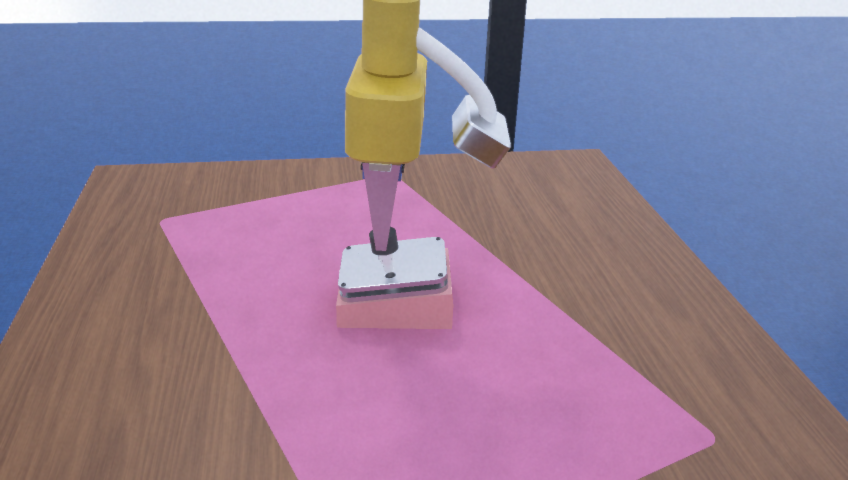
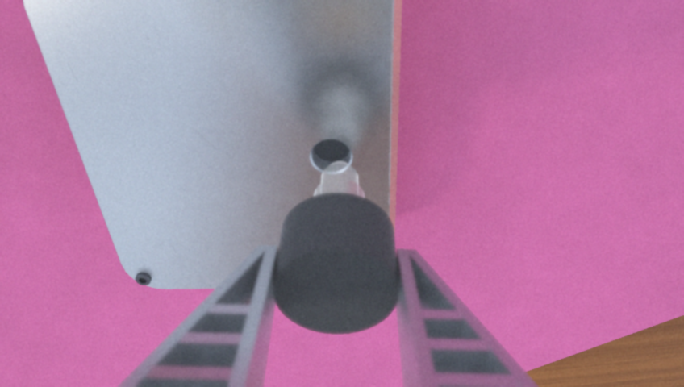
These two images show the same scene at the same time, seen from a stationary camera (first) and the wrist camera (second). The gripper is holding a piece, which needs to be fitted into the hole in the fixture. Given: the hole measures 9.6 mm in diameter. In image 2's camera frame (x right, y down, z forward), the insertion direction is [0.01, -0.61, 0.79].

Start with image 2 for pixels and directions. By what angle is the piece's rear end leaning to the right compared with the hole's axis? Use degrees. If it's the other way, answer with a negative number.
-0.3

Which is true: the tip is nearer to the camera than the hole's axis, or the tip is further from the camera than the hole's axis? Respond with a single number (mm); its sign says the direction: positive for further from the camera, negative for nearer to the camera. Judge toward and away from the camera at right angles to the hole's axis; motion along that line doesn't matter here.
0.4

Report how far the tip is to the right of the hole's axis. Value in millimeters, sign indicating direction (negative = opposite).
2.2

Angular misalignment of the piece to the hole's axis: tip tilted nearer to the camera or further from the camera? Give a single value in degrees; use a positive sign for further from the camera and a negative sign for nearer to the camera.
-0.8

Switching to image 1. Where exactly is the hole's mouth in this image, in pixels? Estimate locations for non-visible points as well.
(390, 275)

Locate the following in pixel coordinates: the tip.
(388, 271)

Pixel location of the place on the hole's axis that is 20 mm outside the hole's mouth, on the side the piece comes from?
(387, 255)

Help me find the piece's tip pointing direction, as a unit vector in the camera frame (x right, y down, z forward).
[0.12, 0.87, 0.48]

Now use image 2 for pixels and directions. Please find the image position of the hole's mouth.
(331, 156)

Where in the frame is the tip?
(340, 171)

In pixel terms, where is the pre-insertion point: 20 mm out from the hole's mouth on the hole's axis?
(328, 209)

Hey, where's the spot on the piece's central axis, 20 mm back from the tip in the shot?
(338, 228)

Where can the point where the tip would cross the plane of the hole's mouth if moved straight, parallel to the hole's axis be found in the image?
(340, 158)

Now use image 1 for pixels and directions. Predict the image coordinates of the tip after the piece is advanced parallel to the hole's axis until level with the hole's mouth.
(389, 276)

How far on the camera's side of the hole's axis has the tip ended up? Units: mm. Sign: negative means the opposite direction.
2.1

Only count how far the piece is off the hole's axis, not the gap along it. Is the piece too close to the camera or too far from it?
Too close
